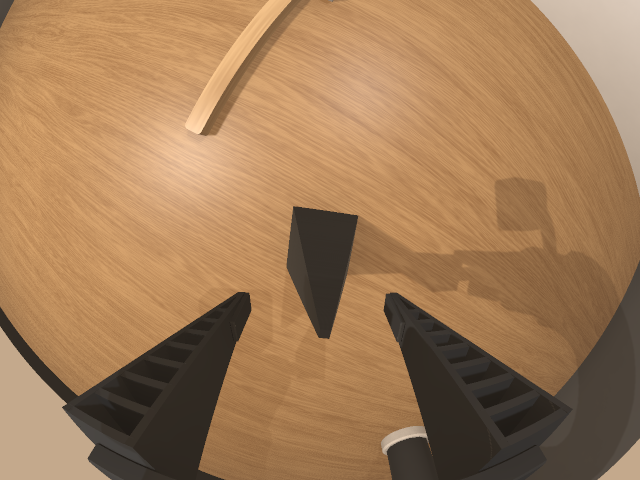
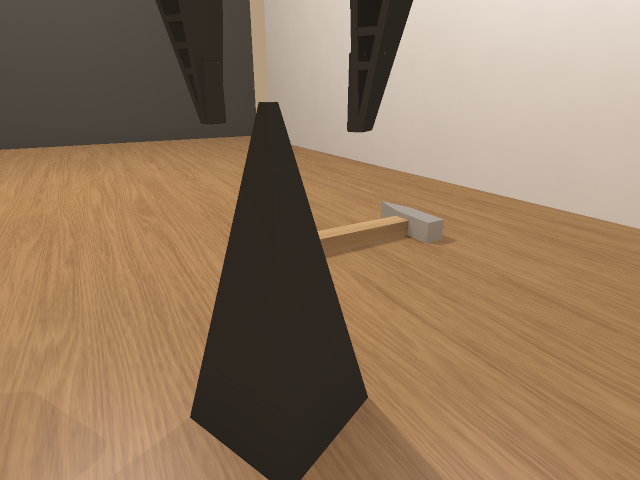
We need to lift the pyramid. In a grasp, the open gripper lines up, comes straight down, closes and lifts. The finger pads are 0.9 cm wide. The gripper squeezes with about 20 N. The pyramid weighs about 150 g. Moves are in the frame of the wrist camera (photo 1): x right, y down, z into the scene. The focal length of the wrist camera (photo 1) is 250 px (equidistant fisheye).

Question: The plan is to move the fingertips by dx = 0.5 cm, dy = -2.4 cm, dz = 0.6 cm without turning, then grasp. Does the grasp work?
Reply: No

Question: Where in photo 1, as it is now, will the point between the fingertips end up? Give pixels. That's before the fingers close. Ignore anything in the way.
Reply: (329, 246)

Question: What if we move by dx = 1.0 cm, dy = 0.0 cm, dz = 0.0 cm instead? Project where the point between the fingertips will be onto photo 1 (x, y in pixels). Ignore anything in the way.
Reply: (341, 303)

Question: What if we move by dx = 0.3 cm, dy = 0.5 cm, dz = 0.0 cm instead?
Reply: (324, 314)

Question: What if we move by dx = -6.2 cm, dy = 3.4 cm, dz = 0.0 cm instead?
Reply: (195, 360)

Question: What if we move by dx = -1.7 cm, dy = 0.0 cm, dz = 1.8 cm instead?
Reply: (284, 293)

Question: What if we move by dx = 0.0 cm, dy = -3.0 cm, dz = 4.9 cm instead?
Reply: (318, 235)

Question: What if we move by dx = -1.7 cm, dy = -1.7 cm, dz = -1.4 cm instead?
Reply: (272, 267)

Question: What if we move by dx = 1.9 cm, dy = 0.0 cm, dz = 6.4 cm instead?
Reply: (345, 279)

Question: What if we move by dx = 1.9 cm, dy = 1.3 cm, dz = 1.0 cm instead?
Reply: (357, 324)
